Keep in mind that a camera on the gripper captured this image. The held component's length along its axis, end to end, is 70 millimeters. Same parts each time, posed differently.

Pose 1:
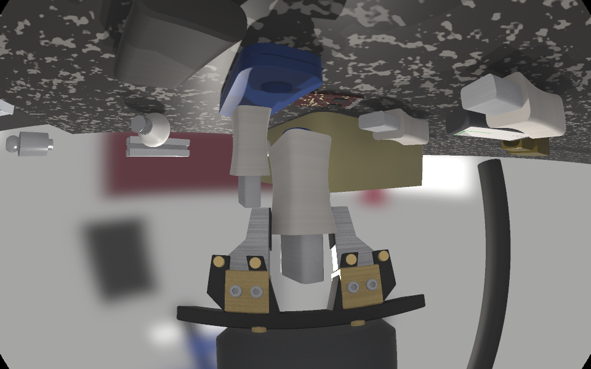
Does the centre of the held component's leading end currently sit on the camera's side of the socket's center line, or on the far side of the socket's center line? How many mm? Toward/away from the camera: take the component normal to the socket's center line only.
Far side, 10.6 mm
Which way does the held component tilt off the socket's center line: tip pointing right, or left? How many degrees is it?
Left, 1 degree
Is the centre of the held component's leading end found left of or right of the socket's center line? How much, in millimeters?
Right, 10.7 mm
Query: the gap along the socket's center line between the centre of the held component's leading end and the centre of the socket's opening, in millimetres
21.3 mm

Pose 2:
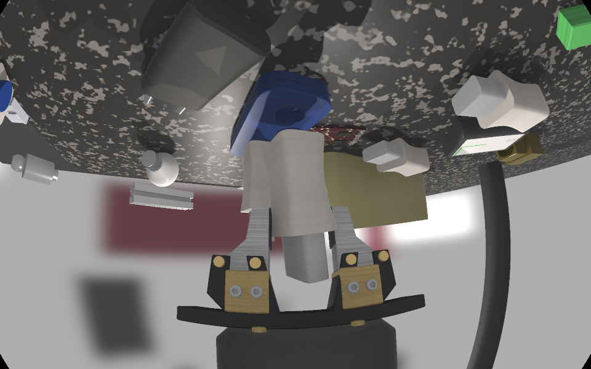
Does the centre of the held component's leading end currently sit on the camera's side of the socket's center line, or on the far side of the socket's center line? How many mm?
Far side, 1.8 mm
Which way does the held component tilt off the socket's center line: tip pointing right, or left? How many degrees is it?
Left, 4 degrees
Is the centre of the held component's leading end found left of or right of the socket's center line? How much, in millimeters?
Left, 0.2 mm
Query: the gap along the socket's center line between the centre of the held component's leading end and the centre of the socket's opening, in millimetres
9.9 mm

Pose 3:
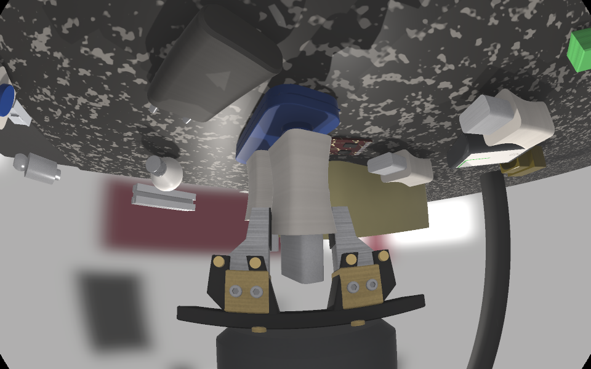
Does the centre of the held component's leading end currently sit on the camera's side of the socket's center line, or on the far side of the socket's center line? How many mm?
0.0 mm
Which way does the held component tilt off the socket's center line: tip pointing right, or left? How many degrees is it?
0 degrees
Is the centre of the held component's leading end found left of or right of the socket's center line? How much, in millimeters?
0.0 mm
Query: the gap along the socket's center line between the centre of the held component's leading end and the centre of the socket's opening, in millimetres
3.0 mm

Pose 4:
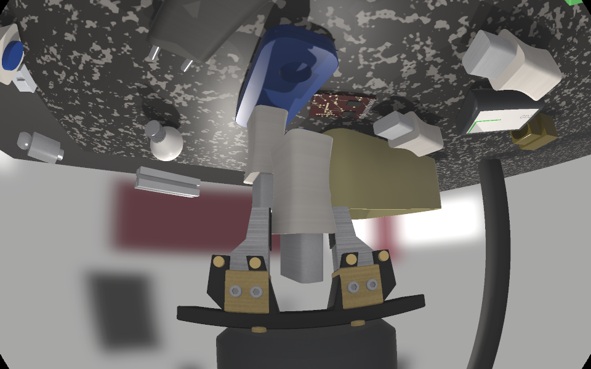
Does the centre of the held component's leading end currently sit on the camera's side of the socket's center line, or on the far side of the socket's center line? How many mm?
Far side, 17.1 mm
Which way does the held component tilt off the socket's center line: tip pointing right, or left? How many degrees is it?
Right, 1 degree
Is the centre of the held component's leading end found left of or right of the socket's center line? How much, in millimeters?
Right, 1.1 mm
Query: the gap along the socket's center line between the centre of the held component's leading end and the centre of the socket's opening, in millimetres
27.7 mm

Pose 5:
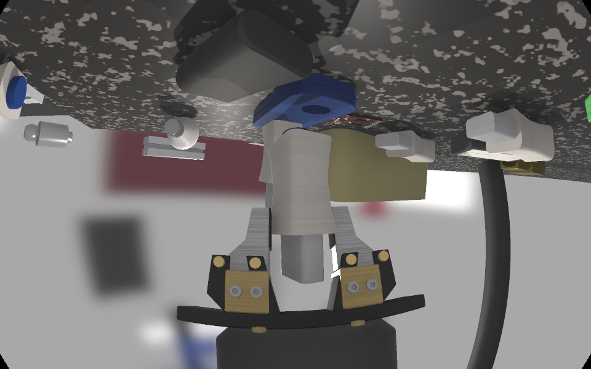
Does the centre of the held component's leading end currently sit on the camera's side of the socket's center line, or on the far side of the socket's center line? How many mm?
Camera's side, 7.3 mm
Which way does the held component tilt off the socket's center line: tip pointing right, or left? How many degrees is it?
Left, 5 degrees
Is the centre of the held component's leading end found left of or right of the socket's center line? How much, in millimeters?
Left, 9.0 mm
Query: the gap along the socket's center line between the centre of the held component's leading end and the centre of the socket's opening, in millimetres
16.1 mm

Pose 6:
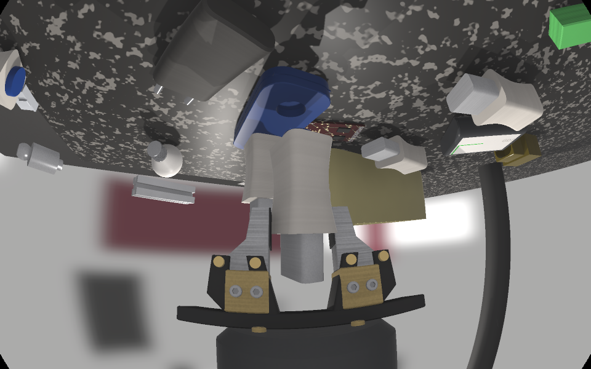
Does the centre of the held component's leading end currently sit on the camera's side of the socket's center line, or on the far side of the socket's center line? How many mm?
Camera's side, 1.0 mm
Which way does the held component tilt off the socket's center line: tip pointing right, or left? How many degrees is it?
Right, 1 degree
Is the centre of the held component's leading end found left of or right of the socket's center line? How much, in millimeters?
Right, 3.9 mm
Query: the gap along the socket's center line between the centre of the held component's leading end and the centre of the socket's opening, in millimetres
16.4 mm
